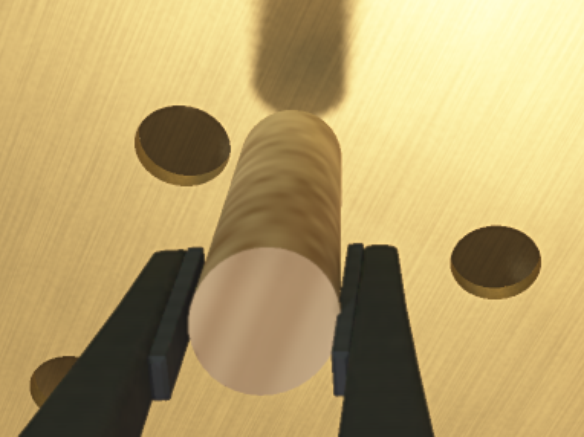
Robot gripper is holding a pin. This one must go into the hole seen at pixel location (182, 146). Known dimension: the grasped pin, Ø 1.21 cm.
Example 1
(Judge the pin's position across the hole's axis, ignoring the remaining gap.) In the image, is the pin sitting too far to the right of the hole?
Yes

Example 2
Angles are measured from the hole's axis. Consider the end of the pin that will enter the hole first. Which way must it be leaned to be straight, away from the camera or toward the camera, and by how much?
Toward the camera, 20°

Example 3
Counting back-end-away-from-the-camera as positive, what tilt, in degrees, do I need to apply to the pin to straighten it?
20 degrees

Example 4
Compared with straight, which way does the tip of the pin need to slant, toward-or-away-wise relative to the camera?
Toward the camera

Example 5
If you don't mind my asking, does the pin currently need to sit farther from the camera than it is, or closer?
farther

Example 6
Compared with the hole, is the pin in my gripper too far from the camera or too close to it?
It's too close to the camera.
